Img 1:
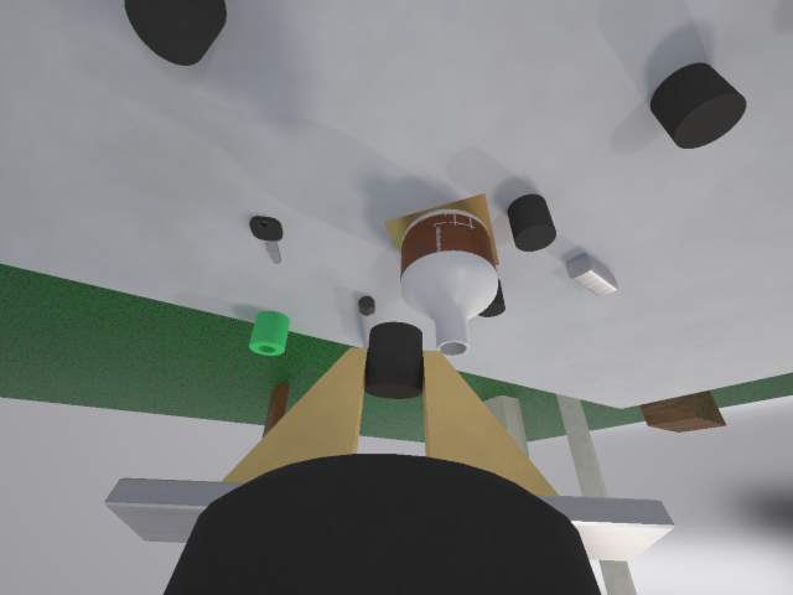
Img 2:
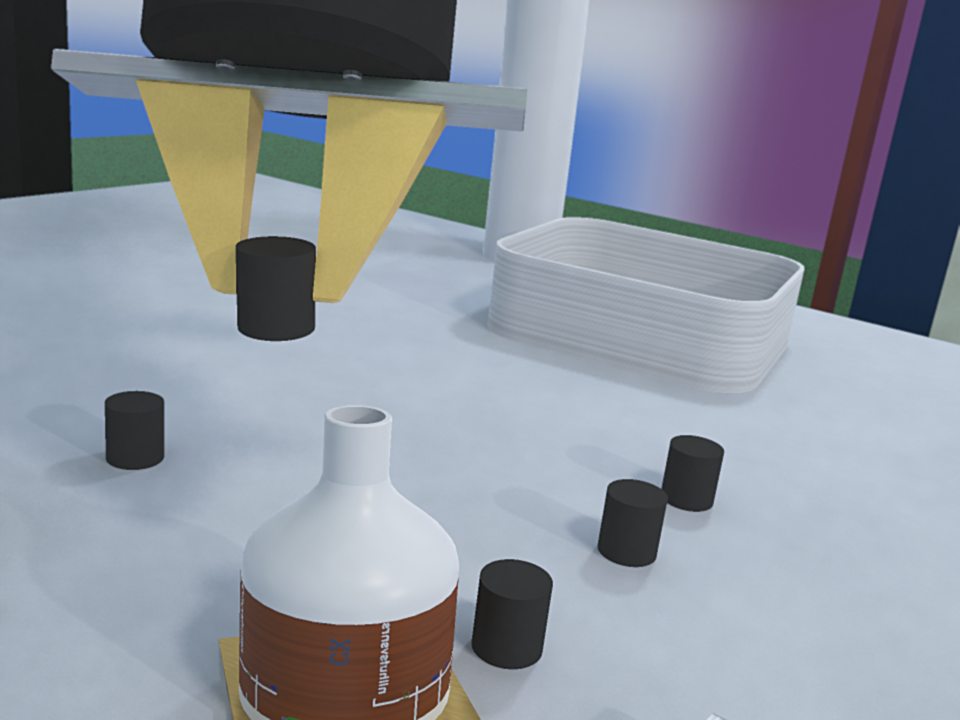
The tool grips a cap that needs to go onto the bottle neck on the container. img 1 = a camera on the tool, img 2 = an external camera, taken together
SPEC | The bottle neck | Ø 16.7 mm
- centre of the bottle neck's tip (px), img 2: [358, 415]
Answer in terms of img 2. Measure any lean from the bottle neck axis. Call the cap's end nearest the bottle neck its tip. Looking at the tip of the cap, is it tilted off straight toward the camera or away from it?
Away
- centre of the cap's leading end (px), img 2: [276, 328]
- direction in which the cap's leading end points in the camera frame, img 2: [-0.07, 0.93, 0.37]
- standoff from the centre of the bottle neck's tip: 12.2 mm
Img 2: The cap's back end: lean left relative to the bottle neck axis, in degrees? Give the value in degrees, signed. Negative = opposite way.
1
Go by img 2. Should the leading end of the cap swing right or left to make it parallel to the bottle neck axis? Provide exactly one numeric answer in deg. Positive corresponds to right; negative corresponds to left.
-1
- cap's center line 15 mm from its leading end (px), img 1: [394, 369]
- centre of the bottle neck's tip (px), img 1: [452, 349]
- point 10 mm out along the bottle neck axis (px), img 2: [360, 376]
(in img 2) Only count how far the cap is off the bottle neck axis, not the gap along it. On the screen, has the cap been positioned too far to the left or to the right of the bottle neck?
It has been positioned too far to the left.
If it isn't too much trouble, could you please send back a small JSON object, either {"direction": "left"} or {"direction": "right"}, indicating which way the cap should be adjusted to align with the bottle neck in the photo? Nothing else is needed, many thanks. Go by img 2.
{"direction": "right"}
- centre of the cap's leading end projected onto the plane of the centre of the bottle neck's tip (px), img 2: [275, 370]
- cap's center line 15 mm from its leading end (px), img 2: [276, 276]
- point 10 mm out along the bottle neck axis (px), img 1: [454, 367]
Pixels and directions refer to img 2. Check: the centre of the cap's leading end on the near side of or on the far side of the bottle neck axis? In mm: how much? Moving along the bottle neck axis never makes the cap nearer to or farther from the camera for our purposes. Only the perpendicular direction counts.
38.1 mm to the far side
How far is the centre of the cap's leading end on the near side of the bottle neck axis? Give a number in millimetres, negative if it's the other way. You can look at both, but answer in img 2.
-38.1
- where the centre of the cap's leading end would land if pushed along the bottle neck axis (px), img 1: [397, 308]
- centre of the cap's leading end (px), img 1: [396, 333]
